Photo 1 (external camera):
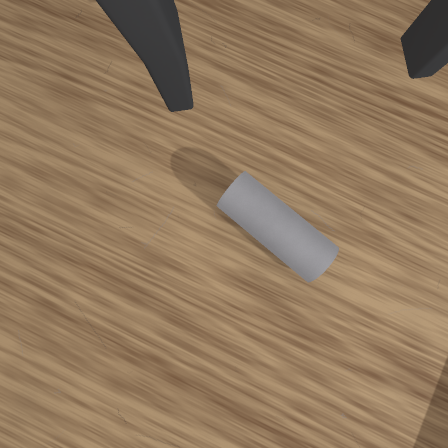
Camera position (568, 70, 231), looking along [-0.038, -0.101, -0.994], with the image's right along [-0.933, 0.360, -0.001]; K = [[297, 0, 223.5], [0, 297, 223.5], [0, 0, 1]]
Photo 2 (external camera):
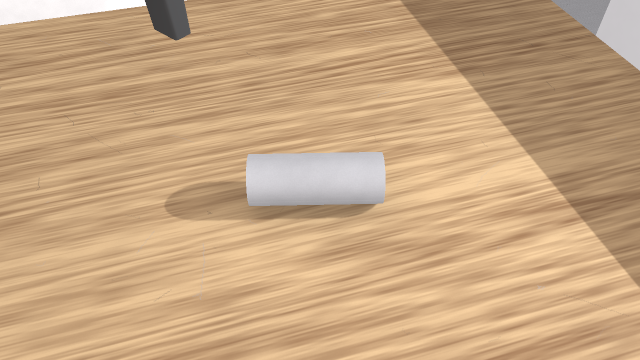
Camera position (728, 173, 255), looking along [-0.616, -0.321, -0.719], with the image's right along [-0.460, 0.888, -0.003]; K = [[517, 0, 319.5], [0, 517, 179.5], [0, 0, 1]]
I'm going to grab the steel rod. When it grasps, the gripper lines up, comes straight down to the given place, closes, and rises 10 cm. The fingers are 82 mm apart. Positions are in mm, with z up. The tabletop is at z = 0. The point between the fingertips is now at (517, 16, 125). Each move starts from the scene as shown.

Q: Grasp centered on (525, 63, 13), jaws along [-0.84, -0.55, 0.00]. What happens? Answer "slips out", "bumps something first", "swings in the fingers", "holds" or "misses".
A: holds

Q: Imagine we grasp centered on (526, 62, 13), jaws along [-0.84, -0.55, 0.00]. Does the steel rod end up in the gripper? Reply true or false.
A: true

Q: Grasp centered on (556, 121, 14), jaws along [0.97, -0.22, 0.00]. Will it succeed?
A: No.

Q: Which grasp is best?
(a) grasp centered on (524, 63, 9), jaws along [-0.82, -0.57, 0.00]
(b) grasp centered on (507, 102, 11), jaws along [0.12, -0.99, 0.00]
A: (a)
